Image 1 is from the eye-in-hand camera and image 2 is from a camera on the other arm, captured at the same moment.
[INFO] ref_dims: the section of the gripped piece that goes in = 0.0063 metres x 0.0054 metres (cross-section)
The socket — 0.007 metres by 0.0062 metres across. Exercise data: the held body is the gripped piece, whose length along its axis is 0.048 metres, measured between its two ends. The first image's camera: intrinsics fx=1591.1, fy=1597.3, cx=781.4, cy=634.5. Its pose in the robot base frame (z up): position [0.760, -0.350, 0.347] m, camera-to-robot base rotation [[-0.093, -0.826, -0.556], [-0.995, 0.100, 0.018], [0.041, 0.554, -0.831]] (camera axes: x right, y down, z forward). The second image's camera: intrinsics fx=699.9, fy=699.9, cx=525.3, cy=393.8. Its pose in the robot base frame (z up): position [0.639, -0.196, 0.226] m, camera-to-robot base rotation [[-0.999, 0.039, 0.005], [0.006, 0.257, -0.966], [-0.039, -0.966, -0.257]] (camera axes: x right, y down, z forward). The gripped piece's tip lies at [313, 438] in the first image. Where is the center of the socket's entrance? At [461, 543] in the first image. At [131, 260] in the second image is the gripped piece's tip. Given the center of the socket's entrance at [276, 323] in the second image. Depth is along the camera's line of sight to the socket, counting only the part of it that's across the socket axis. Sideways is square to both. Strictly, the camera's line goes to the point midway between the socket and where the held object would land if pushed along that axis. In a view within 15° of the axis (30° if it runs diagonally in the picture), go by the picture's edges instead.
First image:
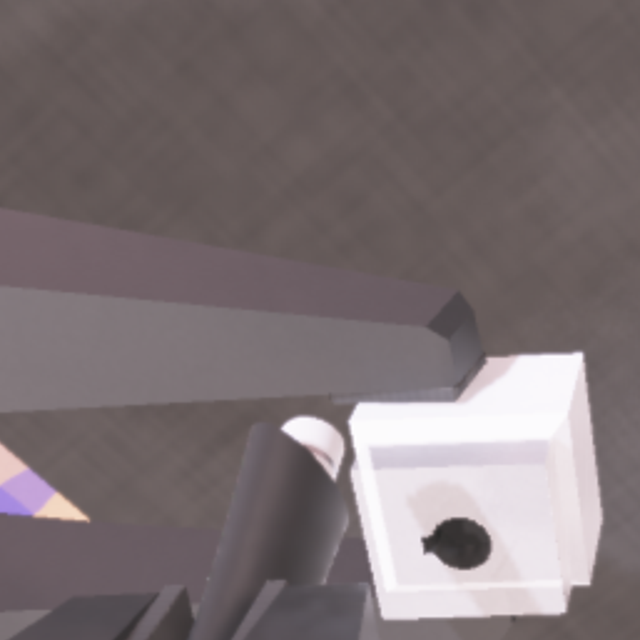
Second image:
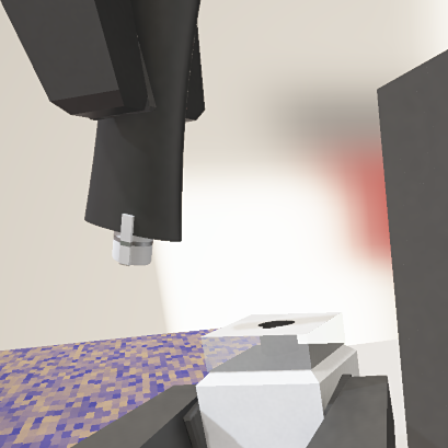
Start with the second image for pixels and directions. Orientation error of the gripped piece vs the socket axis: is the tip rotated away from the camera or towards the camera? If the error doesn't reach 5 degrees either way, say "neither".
away
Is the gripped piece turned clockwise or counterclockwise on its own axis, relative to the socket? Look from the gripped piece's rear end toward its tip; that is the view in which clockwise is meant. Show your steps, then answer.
Across its tip, its midline runs from [113, 255] to [150, 264]
Matched to the socket, that would run from [115, 255] to [148, 264]
So it's rolled about 12° counterclockwise
Answer: counterclockwise
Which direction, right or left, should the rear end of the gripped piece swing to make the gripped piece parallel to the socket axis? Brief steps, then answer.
Tip at [131, 260]
30 mm back along its center line: [147, 57]
If it were straight, that would be at [89, 50]
The difference has a component of 58.9 px right
At about 7.91 px/mm, that's 58.9 / 7.91 = 7.4 mm
Its rear end leans asin(7.4 / 30) = 14° that way, so its tip points left
Answer: left
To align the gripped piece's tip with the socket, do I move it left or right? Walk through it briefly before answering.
Tip at [131, 260], socket at [276, 323]
Gap along the axis ≈ 12.4 mm
Pushed straight in, it lands at [147, 336]
Its miss has a component of 129.7 px left
Scale that way ≈ 6.48 px/mm
Offset = 129.7 / 6.48 = 20.0 mm
Answer: right
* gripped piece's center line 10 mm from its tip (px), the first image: [285, 525]
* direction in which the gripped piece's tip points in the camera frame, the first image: [0.06, -0.79, 0.60]
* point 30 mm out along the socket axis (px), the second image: [249, 139]
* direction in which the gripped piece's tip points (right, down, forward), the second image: [-0.28, 0.89, 0.37]
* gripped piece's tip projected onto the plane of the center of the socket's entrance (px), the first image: [345, 378]
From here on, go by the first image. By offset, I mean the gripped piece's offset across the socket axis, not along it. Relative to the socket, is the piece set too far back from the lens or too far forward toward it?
Too far forward toward the lens, 12.1 mm.
